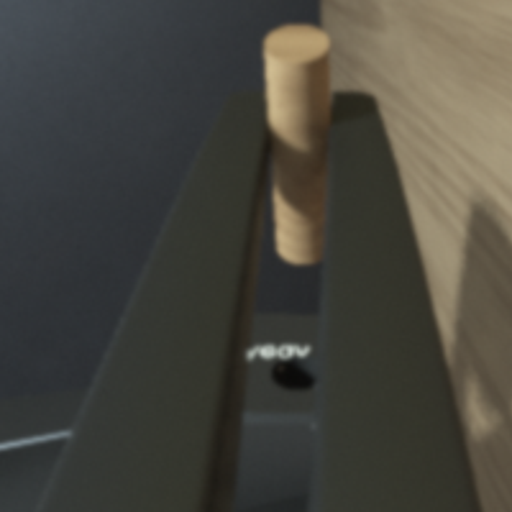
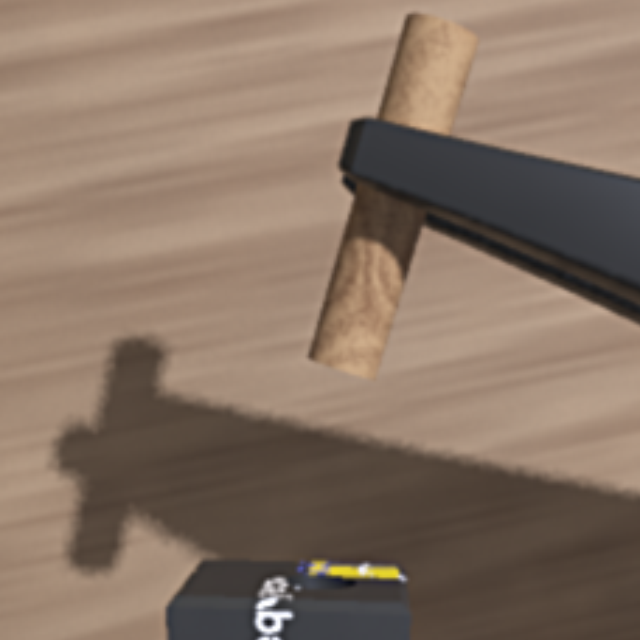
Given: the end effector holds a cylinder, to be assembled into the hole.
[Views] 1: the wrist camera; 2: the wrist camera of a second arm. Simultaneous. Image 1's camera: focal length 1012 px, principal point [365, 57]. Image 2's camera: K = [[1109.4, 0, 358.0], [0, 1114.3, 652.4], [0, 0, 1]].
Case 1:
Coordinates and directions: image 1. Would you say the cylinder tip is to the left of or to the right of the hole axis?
Right
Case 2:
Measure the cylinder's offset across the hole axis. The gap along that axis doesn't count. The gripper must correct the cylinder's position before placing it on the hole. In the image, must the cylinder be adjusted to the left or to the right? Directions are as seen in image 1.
To the left
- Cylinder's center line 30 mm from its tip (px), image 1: [298, 74]
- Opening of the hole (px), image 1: [298, 372]
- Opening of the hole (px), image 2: [320, 581]
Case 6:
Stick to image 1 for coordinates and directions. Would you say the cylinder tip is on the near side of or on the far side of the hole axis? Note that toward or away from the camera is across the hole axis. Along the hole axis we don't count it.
Near side
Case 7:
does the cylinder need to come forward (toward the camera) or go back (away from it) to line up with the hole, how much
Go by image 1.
back, 1.8 mm
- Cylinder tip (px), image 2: [341, 369]
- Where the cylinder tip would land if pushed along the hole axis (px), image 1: [306, 380]
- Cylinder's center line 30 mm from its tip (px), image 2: [427, 79]
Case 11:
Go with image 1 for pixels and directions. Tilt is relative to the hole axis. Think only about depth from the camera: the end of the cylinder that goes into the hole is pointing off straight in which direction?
Away from the camera
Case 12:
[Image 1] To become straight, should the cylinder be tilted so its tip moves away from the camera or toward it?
It should be tilted so its tip moves toward the camera.
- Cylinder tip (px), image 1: [304, 243]
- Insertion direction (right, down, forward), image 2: [-0.03, 0.96, 0.28]
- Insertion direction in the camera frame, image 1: [-0.01, 0.94, 0.35]
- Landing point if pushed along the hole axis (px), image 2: [336, 579]
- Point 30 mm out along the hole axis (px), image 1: [295, 196]
